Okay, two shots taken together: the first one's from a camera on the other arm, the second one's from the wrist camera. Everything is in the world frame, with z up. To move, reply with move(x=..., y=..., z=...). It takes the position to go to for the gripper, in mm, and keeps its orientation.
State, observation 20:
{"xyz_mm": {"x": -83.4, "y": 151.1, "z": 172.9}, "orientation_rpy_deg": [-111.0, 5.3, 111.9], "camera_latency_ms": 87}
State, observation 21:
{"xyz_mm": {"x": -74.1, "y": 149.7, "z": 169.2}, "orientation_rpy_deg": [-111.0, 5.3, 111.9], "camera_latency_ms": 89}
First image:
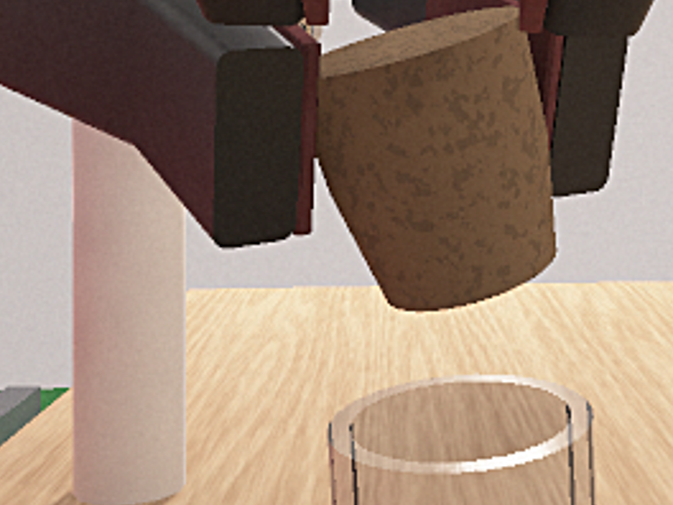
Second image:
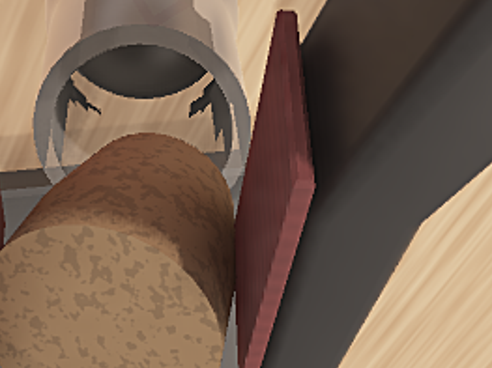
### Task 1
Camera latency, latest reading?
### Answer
89 ms
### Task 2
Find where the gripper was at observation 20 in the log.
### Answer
{"x": -83.4, "y": 151.1, "z": 172.9}
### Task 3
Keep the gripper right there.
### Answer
move(x=-74.1, y=149.7, z=169.2)
